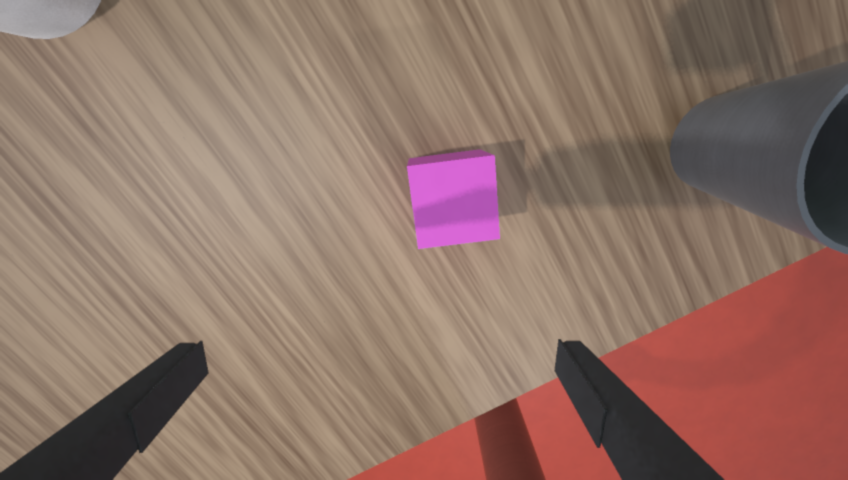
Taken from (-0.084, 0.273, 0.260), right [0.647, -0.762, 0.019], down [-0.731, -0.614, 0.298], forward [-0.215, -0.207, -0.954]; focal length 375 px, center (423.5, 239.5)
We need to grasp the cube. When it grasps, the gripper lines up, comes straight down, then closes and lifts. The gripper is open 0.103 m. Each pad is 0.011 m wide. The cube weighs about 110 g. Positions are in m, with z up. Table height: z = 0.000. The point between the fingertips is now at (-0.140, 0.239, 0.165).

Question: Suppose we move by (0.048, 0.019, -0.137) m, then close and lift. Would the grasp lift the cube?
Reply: No

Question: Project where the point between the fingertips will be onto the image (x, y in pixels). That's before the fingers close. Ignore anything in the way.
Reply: (426, 151)
